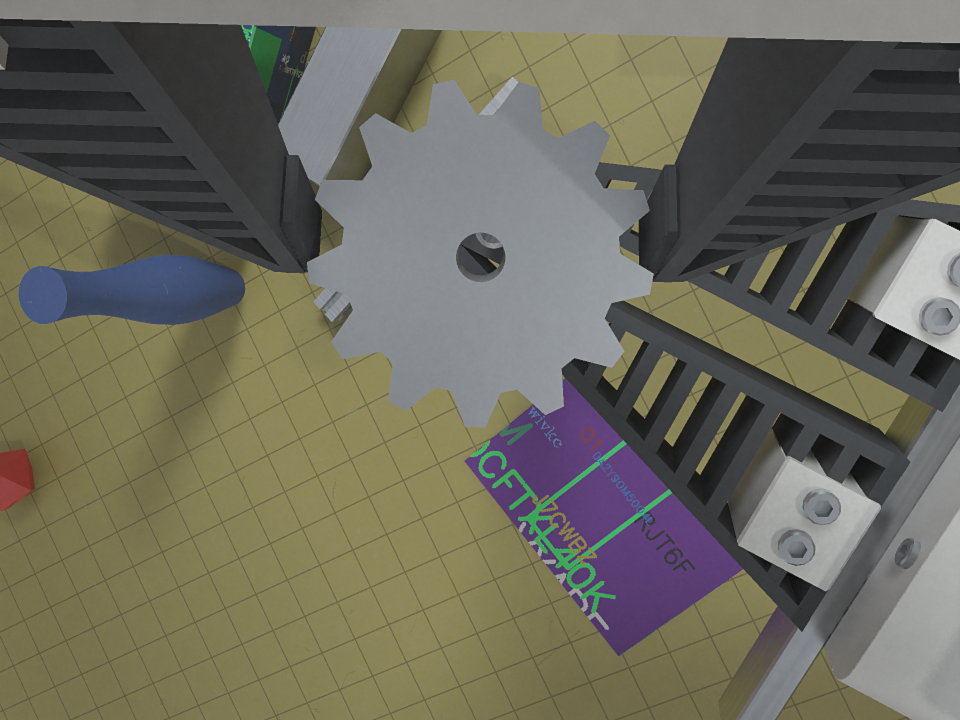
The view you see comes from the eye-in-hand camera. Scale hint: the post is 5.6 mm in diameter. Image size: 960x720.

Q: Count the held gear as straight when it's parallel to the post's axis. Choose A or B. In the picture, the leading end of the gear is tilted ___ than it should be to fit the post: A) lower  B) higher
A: A
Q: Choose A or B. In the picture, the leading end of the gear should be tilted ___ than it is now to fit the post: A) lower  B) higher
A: B
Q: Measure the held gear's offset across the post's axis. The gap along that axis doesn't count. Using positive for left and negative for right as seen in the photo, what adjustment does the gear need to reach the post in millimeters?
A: -1.3 mm
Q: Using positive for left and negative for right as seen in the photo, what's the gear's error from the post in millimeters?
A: +1.3 mm
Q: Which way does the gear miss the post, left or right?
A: left
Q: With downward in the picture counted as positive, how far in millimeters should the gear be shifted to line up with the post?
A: -2.8 mm
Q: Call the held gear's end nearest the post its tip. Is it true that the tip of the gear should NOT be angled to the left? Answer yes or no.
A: yes
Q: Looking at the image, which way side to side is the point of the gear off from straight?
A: Left
